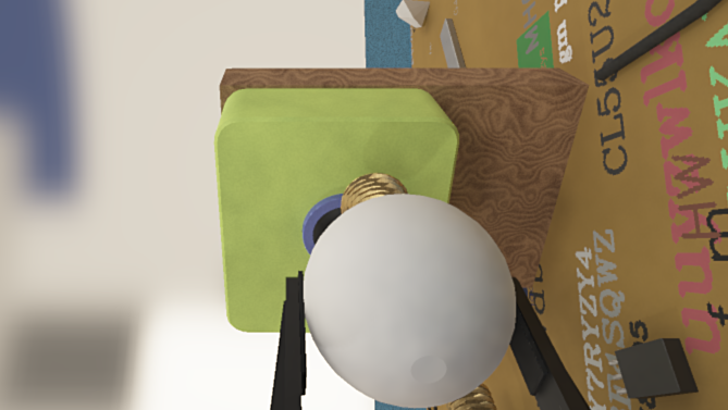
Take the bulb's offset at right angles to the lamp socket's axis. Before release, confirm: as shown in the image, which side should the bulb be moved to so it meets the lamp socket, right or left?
Left
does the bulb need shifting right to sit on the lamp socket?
no
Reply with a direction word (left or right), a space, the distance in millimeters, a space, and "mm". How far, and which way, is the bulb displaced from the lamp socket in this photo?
right 13.6 mm
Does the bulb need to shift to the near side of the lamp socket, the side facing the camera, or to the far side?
far
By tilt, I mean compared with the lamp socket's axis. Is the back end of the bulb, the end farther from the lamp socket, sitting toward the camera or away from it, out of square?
Toward the camera
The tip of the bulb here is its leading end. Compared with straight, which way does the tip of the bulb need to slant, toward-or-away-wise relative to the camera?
Toward the camera
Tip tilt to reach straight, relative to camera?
6° toward the camera.
